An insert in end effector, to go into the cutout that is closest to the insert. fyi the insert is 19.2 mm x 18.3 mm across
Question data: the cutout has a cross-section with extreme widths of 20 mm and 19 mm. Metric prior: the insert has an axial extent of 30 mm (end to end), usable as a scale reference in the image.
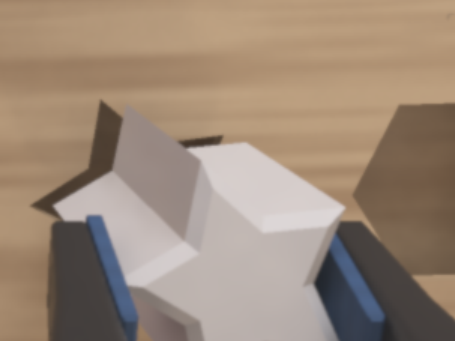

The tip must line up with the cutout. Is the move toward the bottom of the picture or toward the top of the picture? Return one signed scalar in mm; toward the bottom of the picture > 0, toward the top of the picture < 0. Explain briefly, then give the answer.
Tip at [157, 203], cutout at [138, 202]
Gap along the axis ≈ 1.4 mm
Pushed straight in, it lands at [154, 200]
Its miss has a component of 2.3 px toward the top of the picture
Scale that way ≈ 10.5 px/mm
Offset = 2.3 / 10.5 = 0.2 mm
=> 0.2
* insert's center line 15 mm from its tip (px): [197, 241]
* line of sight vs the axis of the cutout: 17 deg
